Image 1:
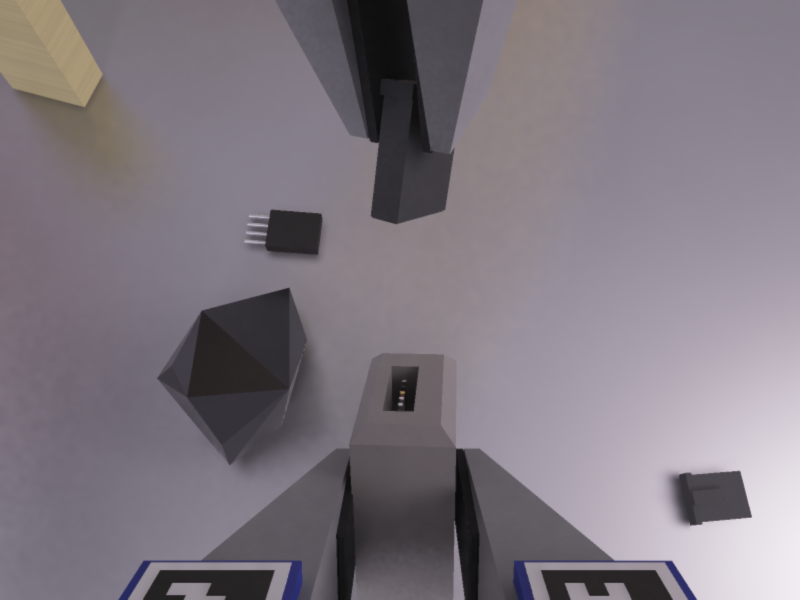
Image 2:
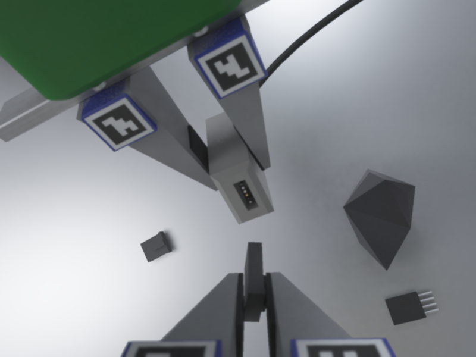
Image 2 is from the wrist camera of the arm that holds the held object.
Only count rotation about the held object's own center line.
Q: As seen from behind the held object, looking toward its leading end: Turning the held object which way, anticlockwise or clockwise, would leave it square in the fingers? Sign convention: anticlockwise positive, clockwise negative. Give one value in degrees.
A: 6
